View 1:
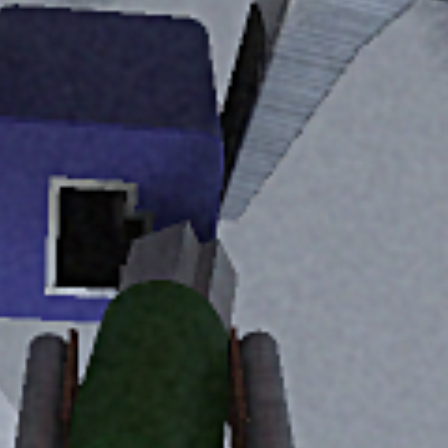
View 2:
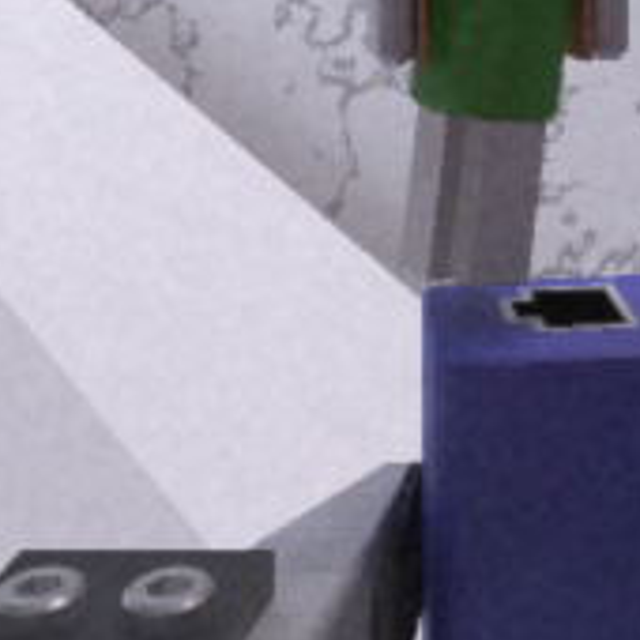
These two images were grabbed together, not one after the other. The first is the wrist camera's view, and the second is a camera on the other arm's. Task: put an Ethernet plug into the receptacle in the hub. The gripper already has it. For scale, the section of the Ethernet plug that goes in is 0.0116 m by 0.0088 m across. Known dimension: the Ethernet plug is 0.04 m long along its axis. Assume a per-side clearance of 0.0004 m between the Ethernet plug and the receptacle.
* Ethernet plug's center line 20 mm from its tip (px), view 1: [162, 368]
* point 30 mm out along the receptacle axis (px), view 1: [78, 383]
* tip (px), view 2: [462, 271]
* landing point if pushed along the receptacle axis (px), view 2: [462, 307]
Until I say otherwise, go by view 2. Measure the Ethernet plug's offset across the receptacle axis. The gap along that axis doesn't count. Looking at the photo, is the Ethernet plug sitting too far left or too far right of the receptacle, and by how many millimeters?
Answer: Too far left, 10.6 mm
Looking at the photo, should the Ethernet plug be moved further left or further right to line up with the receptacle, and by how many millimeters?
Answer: Further right, 10.6 mm
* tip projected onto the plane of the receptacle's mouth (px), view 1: [182, 259]
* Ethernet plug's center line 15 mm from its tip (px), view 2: [482, 110]
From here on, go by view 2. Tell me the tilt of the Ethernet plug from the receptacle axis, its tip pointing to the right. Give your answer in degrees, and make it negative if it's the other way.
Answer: -7
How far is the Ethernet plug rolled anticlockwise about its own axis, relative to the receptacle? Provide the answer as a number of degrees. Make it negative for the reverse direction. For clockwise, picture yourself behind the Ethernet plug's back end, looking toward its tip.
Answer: 30
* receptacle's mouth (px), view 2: [576, 307]
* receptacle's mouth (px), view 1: [90, 239]
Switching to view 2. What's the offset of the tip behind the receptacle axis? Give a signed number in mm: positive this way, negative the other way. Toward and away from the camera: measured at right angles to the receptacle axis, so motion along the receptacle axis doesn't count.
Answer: 0.6
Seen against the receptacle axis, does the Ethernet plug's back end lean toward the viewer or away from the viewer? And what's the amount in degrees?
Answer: 1° away
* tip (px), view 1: [183, 273]
